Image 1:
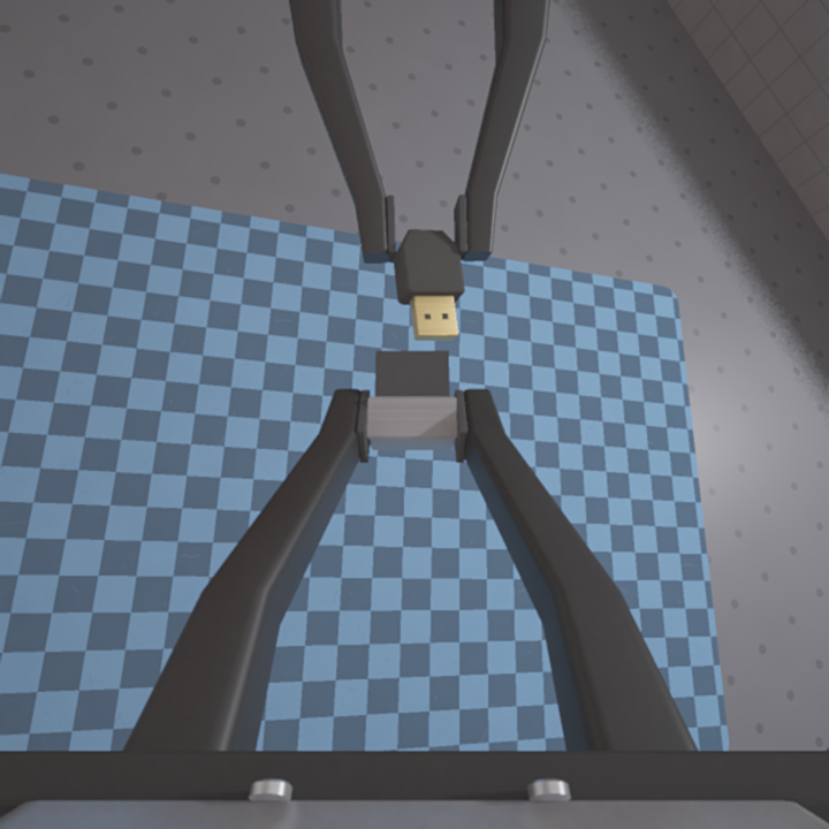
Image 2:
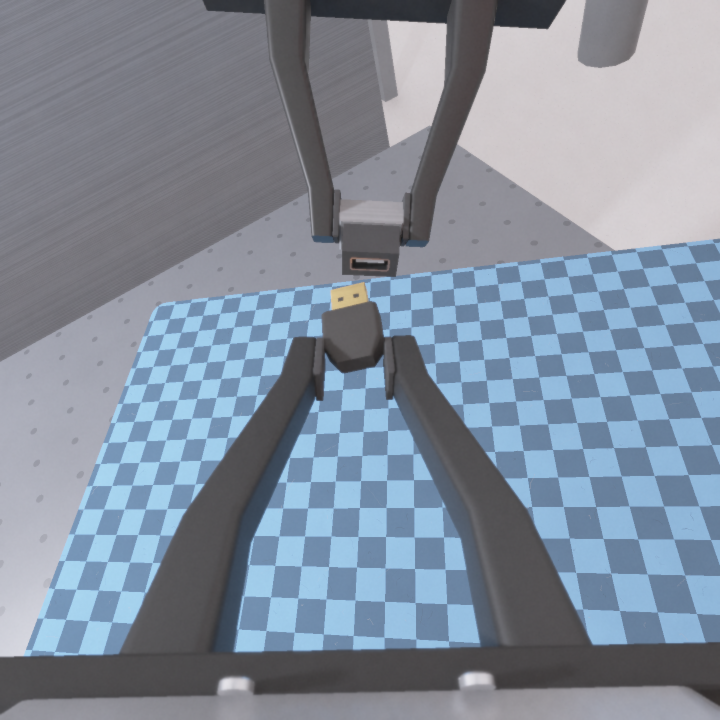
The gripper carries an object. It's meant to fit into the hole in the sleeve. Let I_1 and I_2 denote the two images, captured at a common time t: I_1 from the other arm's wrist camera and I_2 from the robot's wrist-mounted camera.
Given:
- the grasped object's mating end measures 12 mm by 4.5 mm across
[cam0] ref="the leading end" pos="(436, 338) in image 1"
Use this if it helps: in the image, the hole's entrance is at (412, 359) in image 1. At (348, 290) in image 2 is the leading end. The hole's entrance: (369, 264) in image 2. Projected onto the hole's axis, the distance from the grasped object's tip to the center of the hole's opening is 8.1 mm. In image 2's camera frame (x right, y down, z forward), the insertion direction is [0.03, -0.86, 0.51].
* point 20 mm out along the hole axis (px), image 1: (412, 293)
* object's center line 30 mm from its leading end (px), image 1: (424, 241)
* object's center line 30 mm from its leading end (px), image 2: (356, 359)
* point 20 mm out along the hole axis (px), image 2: (368, 311)
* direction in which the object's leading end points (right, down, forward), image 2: [-0.09, -0.80, 0.60]
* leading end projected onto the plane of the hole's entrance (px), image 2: (349, 272)
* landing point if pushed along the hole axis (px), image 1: (436, 364)

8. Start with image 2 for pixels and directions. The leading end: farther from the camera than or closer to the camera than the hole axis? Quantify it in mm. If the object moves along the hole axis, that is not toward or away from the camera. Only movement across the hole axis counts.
farther, 4 mm

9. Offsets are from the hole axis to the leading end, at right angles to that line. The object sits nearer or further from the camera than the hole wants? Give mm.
Further, 4 mm.

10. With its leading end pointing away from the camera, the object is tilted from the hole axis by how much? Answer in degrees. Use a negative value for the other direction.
7

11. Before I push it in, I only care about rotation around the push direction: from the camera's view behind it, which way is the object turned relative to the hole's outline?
Counterclockwise

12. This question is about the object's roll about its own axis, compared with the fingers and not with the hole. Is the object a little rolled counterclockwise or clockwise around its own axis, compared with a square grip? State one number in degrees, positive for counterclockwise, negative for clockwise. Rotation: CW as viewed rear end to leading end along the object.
14

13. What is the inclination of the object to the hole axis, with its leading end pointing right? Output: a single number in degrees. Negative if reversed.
-6

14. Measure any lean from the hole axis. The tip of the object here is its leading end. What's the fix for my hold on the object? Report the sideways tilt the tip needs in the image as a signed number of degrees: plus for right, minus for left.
6°

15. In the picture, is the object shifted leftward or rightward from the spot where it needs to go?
It's shifted leftward.

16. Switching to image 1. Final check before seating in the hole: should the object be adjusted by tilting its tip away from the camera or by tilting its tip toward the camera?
It should be adjusted by tilting its tip 7° toward the camera.
